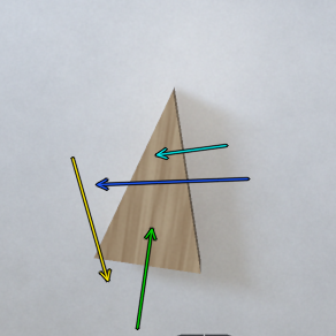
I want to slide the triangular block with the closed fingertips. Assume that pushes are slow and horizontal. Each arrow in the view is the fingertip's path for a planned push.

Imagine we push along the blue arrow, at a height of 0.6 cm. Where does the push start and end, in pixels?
From [248, 178] to [97, 184]

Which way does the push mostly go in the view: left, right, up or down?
left

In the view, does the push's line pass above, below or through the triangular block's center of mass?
Above it

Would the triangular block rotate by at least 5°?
Yes
